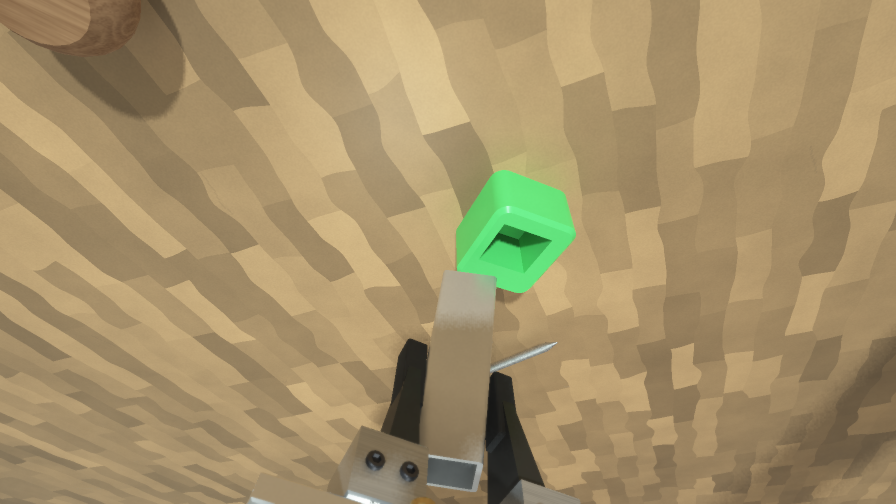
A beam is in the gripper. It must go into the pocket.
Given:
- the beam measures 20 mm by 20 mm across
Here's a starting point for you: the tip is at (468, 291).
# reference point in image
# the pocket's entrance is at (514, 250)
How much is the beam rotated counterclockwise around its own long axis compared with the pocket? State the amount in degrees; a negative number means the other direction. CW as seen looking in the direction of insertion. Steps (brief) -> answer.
Across its tip, its midline runs from (442, 287) to (494, 294)
Matched to the pocket, that would run from (444, 281) to (491, 300)
So it's rolled about 22° counterclockwise
Final answer: 22

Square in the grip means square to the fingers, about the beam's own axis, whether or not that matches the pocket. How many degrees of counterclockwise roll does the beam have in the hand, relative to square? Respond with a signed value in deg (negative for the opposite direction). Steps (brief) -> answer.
Across its tip, its midline runs from (442, 287) to (494, 294)
Square in the fingers, that would run from (444, 281) to (491, 300)
So it's rolled about 22° counterclockwise
Final answer: 22

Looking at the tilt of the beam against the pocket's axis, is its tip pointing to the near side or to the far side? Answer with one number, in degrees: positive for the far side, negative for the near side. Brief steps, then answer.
Tip at (468, 291)
50 mm back along its center line: (452, 410)
If it were straight, that would be at (473, 416)
The difference has a component of 5.7 px to the near side
At about 1.5 px/mm, that's 5.7 / 1.5 = 3.8 mm
Its back end leans asin(3.8 / 50) = 4° that way, so its tip points to the far side
Final answer: 4

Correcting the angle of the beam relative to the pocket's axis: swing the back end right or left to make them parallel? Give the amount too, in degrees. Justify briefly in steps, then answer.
Tip at (468, 291)
50 mm back along its center line: (452, 410)
If it were straight, that would be at (473, 416)
The difference has a component of 20.0 px left
At about 3.23 px/mm, that's 20.0 / 3.23 = 6.2 mm
Its back end leans asin(6.2 / 50) = 7° that way, so its tip points right
Final answer: right, 7°

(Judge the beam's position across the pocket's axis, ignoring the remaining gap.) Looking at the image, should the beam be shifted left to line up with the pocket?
No

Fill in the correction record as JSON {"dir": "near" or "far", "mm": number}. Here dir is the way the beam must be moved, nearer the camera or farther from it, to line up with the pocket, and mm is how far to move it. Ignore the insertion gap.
{"dir": "near", "mm": 6.4}

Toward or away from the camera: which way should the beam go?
Toward the camera

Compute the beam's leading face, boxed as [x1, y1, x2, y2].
[441, 269, 497, 311]

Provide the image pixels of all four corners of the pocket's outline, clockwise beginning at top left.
(504, 224), (552, 240), (523, 273), (478, 259)

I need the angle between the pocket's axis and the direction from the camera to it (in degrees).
46°

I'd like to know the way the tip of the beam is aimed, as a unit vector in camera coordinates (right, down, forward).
[0.13, -0.67, 0.73]

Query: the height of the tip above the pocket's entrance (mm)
13.4 mm

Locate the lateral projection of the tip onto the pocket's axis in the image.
(518, 276)

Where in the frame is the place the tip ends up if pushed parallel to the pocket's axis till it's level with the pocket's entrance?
(466, 265)

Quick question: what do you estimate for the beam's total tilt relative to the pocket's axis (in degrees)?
8°
